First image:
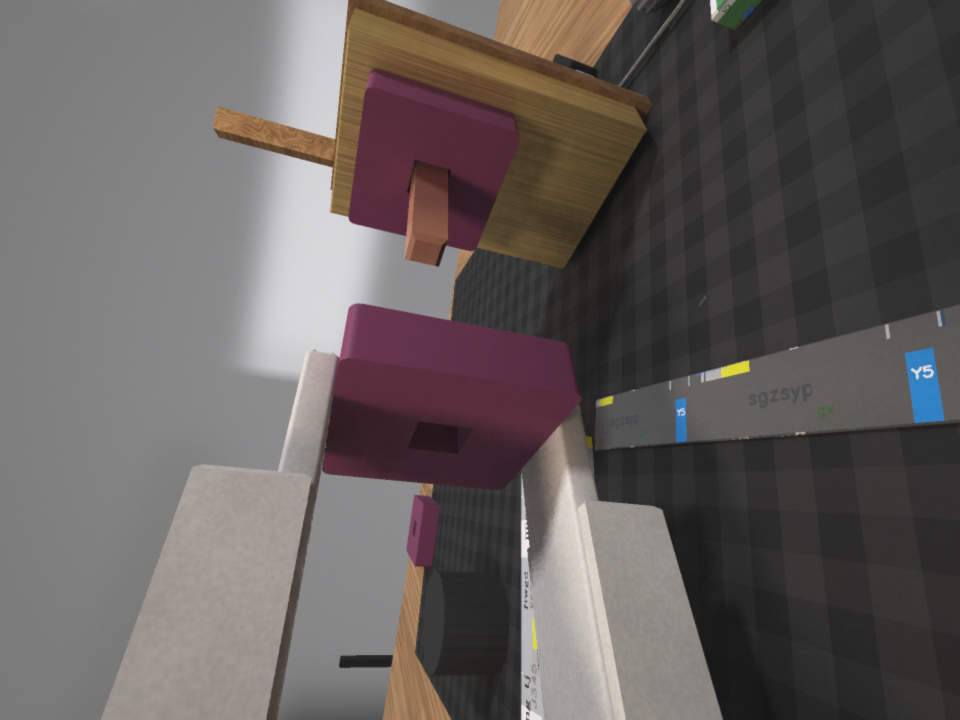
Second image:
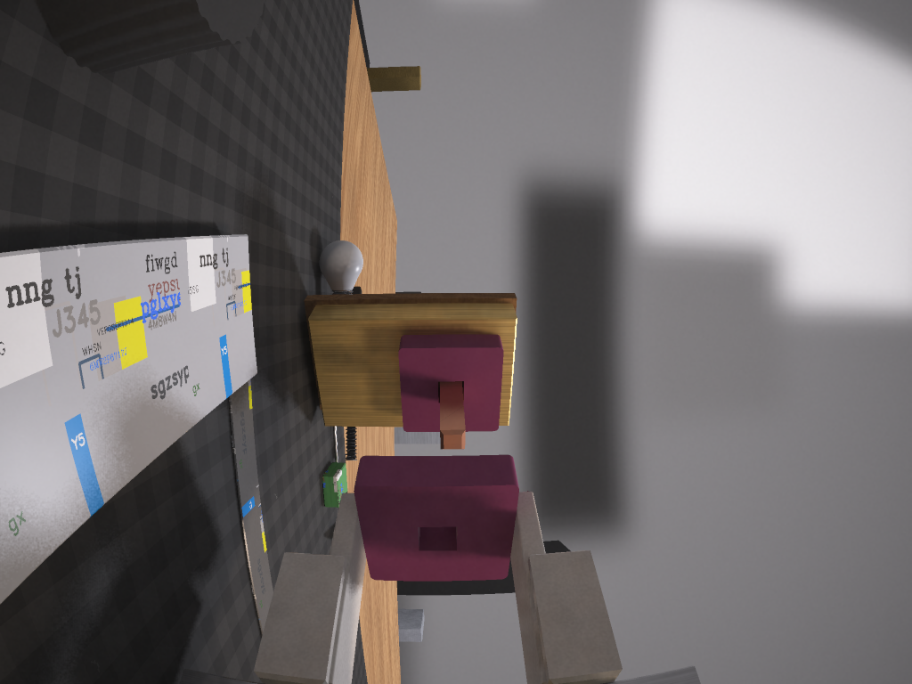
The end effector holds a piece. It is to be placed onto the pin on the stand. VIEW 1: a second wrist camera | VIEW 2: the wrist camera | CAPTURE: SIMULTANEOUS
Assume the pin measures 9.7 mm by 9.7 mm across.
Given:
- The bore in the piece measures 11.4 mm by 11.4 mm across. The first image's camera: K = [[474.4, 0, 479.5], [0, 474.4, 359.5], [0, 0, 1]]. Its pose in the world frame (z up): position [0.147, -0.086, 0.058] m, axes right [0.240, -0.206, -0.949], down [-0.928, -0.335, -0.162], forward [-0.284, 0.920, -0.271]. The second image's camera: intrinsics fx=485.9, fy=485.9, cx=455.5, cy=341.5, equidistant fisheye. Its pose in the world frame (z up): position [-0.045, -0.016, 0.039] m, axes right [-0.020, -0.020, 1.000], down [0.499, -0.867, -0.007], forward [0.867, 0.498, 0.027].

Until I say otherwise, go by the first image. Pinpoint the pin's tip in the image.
(425, 252)

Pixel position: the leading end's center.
(440, 388)

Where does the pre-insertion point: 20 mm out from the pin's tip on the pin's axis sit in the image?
(423, 306)

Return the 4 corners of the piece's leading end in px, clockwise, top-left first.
(349, 299), (574, 343), (499, 445), (329, 425)

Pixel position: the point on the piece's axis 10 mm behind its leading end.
(439, 426)

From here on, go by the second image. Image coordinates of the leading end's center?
(437, 508)

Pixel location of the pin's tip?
(452, 441)

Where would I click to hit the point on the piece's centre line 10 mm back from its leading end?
(437, 532)

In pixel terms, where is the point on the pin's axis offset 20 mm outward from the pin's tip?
(454, 477)

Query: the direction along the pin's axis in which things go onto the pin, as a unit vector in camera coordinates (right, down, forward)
[-0.03, -0.46, 0.89]

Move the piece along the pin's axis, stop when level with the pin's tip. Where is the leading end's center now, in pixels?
(437, 431)

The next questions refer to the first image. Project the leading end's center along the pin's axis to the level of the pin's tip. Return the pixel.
(441, 271)

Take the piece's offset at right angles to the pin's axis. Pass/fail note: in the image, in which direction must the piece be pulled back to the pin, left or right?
Left

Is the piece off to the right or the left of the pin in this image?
The right

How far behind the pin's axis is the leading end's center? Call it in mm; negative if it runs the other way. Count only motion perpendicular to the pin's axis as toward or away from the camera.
6.2

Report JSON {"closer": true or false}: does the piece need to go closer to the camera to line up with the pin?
{"closer": true}

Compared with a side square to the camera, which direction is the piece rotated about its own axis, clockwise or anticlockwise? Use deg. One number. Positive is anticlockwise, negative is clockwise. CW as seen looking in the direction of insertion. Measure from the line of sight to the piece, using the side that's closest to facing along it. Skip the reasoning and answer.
-14

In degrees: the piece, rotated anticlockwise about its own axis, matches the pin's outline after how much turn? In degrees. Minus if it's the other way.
0

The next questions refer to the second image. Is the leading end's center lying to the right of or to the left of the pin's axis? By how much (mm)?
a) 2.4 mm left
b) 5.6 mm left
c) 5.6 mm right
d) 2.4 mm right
b

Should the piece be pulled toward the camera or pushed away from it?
pushed
